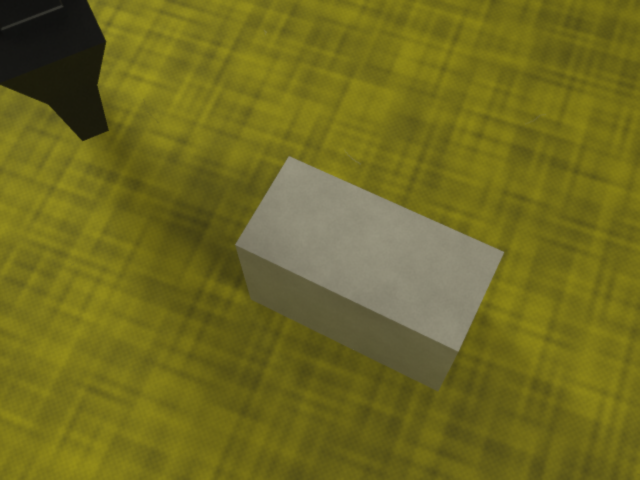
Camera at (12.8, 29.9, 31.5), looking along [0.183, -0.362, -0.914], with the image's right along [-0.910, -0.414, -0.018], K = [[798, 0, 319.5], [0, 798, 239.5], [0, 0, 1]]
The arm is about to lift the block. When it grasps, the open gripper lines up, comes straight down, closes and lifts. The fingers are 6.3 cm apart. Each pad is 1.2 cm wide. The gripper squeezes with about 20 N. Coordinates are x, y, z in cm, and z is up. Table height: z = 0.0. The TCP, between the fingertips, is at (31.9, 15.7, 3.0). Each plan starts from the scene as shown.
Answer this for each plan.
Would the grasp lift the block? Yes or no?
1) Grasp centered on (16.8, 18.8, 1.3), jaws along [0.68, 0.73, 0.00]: No
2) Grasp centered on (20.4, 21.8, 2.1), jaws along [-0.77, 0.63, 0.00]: No
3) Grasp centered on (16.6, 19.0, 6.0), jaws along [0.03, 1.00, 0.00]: No
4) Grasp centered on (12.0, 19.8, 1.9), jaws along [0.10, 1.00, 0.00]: Yes
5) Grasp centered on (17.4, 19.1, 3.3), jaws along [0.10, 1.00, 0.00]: Yes
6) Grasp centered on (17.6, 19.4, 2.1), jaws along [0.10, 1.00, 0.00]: Yes
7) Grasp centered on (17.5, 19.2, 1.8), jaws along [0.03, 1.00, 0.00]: Yes
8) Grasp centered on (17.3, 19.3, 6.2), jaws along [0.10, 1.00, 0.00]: No
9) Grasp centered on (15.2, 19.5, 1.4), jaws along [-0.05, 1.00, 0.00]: Yes
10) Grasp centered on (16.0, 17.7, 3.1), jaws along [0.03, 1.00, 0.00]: No
